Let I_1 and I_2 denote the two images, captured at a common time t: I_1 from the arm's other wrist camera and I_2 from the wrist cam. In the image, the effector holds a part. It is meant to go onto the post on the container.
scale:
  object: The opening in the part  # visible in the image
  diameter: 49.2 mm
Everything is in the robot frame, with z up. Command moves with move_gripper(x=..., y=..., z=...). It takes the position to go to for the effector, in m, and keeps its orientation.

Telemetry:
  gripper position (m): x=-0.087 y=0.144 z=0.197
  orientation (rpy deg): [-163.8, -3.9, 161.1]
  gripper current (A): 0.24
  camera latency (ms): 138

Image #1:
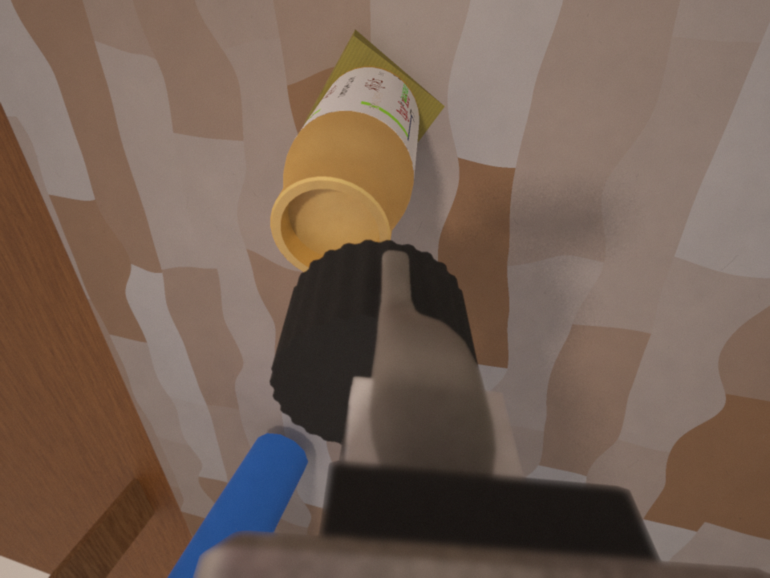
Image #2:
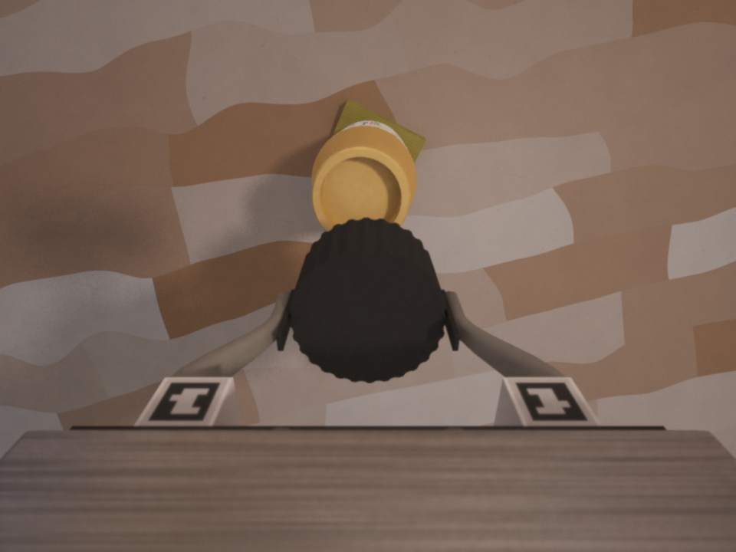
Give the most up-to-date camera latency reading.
138 ms
